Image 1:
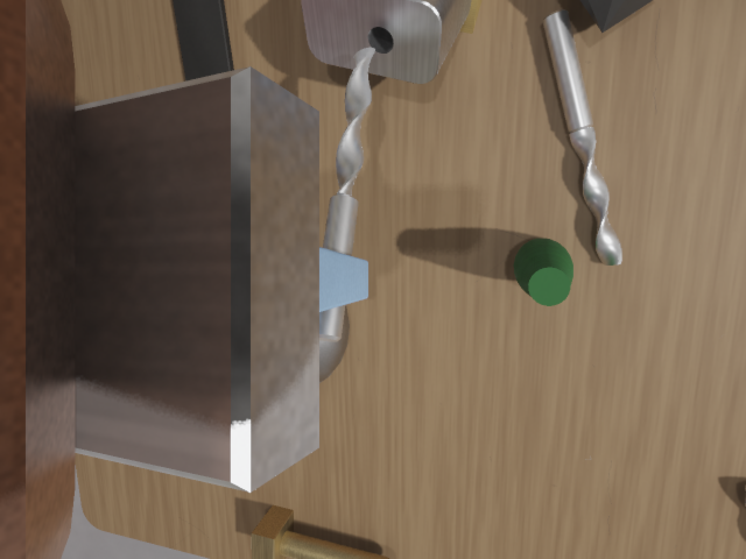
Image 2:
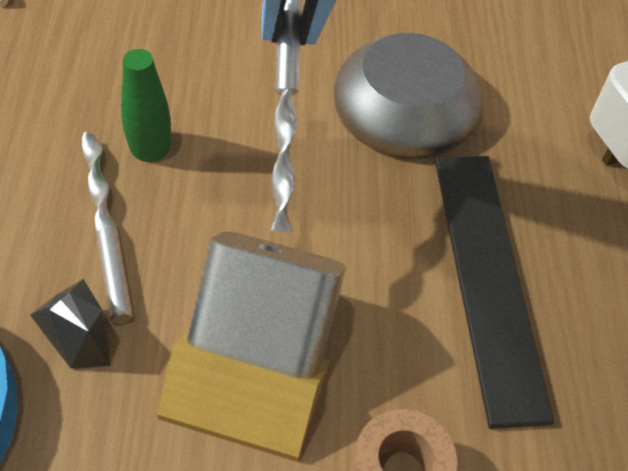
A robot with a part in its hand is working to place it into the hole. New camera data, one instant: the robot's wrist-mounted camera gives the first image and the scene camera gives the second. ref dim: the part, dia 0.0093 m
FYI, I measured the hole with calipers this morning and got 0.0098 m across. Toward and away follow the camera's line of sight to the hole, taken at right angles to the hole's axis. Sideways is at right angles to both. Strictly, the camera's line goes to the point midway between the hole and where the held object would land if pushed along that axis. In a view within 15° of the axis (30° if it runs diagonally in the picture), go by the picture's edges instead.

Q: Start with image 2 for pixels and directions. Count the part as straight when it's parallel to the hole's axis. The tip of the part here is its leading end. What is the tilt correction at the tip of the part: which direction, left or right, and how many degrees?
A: Left, 12°
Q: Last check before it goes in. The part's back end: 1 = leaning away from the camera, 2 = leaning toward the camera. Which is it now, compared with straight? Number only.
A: 1
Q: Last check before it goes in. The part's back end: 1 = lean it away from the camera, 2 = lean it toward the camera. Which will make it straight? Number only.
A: 2
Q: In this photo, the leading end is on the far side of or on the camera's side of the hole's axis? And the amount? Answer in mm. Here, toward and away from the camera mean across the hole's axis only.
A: Far side, 0.3 mm
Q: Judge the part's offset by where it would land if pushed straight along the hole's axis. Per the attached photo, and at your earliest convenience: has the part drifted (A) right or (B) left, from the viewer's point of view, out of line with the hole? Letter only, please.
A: A
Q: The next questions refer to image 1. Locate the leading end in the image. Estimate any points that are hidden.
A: [364, 53]
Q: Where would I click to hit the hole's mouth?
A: [380, 40]
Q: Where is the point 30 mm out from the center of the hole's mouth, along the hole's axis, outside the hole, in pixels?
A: [346, 92]
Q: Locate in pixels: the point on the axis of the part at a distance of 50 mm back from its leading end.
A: [346, 184]
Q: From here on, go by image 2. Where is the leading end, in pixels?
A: [281, 231]
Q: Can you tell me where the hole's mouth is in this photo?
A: [269, 248]
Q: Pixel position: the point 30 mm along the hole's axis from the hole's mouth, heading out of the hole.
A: [287, 173]
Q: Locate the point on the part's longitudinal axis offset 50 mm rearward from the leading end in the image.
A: [286, 106]
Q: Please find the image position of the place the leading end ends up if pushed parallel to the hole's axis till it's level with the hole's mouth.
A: [277, 250]
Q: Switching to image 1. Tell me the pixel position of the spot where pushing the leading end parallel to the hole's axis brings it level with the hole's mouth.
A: [372, 41]
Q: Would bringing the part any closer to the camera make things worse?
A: No
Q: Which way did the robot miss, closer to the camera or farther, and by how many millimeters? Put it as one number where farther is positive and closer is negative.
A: +2.3 mm
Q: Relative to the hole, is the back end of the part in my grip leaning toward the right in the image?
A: Yes
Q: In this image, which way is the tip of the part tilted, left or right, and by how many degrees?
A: Left, 21 degrees
